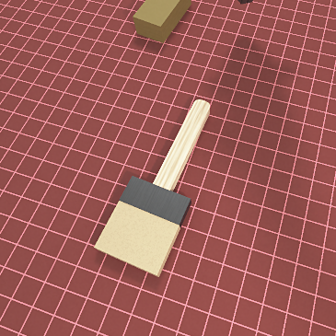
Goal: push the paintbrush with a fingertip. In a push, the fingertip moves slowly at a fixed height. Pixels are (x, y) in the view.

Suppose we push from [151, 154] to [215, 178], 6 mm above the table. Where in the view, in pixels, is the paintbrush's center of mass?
[159, 194]

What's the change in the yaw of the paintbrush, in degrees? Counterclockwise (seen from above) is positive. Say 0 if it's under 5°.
-42
